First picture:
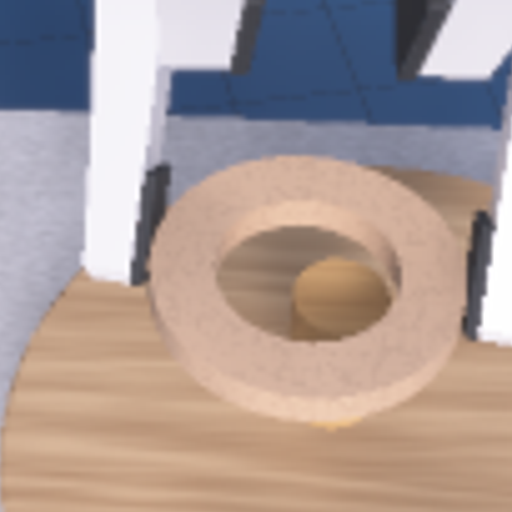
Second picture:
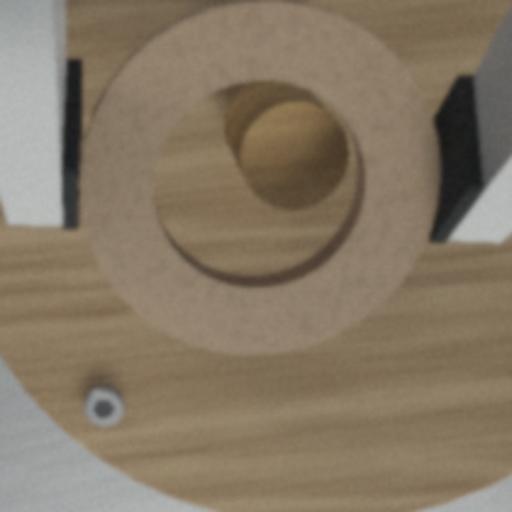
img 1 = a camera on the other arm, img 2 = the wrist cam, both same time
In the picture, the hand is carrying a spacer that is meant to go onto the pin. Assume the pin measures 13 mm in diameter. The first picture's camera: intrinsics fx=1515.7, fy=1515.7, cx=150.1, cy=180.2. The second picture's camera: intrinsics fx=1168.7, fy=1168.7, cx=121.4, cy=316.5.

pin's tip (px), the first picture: (341, 296)
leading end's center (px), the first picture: (304, 293)
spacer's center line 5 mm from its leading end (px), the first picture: (307, 268)
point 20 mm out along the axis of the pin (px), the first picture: (357, 192)
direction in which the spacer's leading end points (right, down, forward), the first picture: [-0.01, 0.69, 0.72]
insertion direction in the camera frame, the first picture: [-0.01, 0.69, 0.72]
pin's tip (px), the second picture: (294, 156)
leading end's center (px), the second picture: (254, 177)
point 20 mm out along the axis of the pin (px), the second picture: (323, 196)
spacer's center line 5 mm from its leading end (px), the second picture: (259, 187)
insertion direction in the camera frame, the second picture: [-0.01, -0.33, 0.94]
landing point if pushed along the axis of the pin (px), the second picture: (252, 173)
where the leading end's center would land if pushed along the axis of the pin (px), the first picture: (303, 303)
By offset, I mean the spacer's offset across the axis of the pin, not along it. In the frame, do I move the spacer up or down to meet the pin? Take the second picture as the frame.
up
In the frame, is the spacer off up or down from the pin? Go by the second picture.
down
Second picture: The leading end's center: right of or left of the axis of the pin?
left
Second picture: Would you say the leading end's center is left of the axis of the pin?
yes
